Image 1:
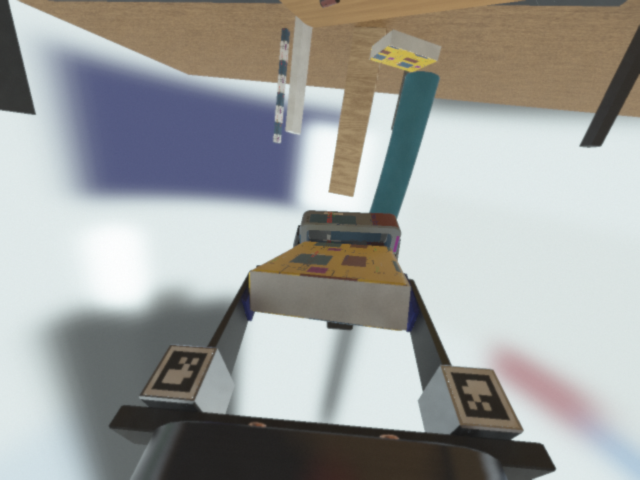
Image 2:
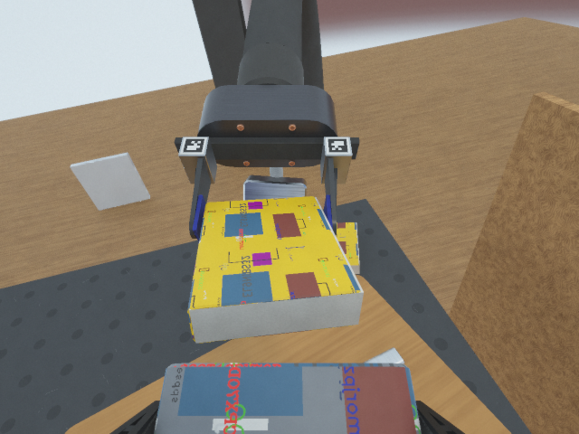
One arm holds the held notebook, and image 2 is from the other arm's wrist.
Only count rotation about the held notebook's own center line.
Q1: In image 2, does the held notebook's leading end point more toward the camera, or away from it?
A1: Toward
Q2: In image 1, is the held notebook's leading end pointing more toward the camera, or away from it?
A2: Away
